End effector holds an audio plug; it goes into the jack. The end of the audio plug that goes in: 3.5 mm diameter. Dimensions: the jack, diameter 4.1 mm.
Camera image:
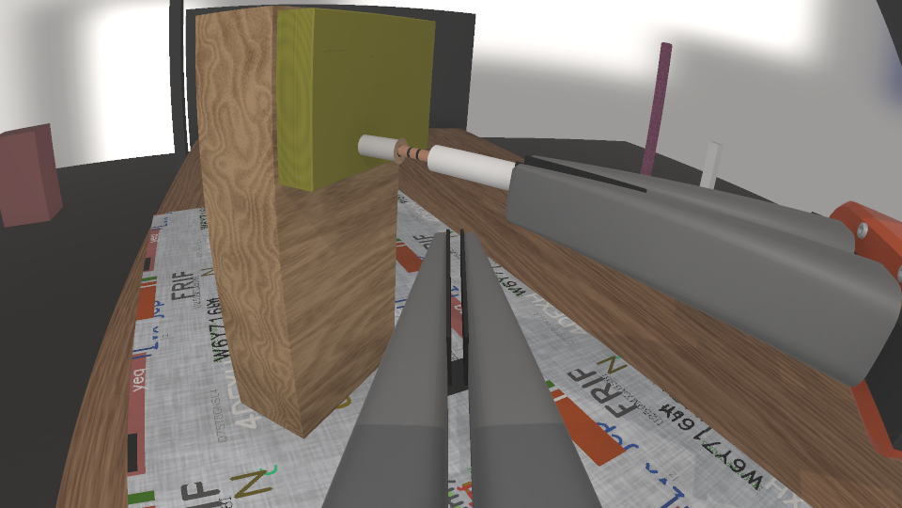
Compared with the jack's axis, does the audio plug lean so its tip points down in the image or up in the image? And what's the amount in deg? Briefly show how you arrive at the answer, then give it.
Tip at [399, 150]
30 mm back along its center line: [479, 168]
If it were straight, that would be at [483, 165]
The difference has a component of 4.3 px down in the image
At about 3.26 px/mm, that's 4.3 / 3.26 = 1.3 mm
Its back end leans asin(1.3 / 30) = 2° that way, so its tip points up in the image
Answer: Up, 2°

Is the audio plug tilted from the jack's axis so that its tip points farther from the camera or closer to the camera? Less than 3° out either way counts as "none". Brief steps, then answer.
If it were straight, the audio plug would be seen about 60° from end-on
It's seen about 55° from end-on
Its back end leans 60 - 55 = 5° closer to the camera, so its tip points farther from the camera
Answer: Farther

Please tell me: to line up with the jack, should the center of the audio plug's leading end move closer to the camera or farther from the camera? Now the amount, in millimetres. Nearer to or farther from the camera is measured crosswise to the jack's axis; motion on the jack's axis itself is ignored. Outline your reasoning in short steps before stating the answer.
Tip at [399, 150], jack at [400, 150]
Gap along the axis ≈ 0.2 mm
Pushed straight in, it lands at [399, 149]
Its miss has a component of 1.4 px closer to the camera
Scale that way ≈ 1.48 px/mm
Offset = 1.4 / 1.48 = 0.9 mm
Answer: Farther, 0.9 mm

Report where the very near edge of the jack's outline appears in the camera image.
[397, 150]

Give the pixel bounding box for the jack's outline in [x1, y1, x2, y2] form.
[397, 144, 403, 157]

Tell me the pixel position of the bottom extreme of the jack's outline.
[399, 157]

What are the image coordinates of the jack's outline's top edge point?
[401, 144]

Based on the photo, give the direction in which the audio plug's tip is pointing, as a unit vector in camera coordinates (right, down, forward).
[-0.85, -0.29, 0.44]

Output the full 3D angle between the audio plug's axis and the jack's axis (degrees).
6°
